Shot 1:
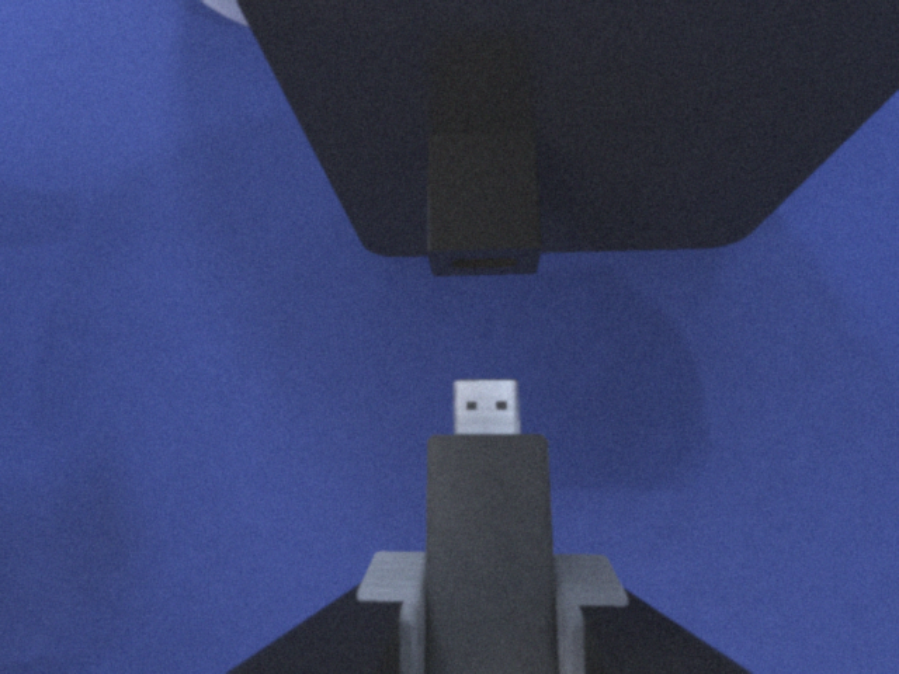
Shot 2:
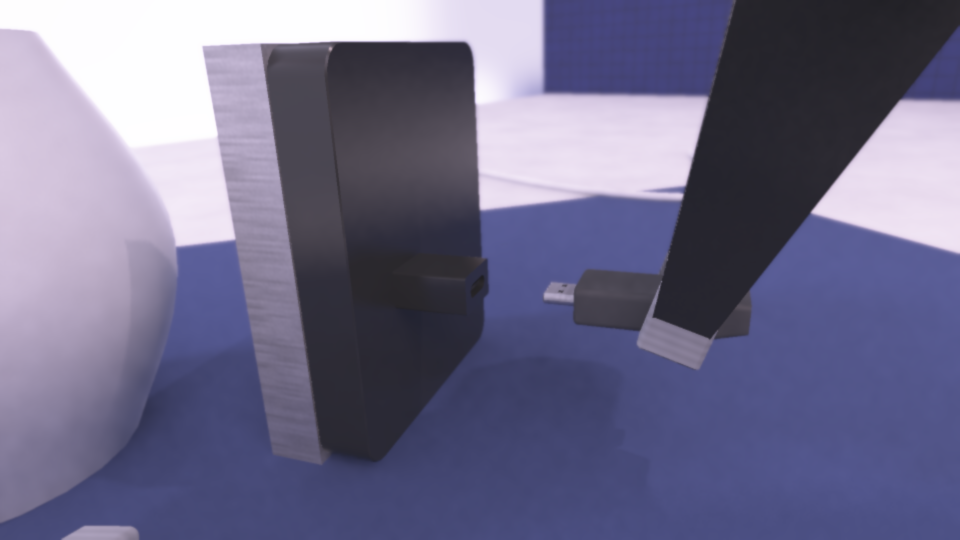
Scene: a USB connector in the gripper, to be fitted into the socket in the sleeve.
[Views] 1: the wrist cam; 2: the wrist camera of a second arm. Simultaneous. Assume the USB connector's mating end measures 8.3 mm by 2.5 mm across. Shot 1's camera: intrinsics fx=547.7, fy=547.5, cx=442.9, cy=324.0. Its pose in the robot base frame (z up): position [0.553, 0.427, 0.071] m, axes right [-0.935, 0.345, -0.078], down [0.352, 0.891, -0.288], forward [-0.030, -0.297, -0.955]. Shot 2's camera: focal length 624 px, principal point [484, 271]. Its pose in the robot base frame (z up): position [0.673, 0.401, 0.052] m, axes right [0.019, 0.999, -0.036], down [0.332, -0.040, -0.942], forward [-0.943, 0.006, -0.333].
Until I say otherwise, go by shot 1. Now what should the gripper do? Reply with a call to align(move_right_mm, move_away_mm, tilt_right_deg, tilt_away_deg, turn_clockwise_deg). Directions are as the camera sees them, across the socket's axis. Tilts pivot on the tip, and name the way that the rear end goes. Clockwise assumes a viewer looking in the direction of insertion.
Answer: align(0.0, 0.0, 0, 0, 0)
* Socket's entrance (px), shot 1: [484, 263]
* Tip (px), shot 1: [486, 380]
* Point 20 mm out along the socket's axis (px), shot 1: [486, 412]
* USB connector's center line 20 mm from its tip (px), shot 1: [489, 551]
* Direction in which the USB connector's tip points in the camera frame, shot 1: [0.00, -0.96, 0.29]
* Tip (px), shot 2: [547, 292]
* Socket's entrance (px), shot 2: [477, 286]
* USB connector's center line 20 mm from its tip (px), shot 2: [642, 301]
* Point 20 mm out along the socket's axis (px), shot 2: [565, 294]
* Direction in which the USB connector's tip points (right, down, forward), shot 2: [-0.94, -0.08, 0.32]
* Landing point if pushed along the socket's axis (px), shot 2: [477, 286]
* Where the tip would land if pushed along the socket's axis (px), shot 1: [484, 263]
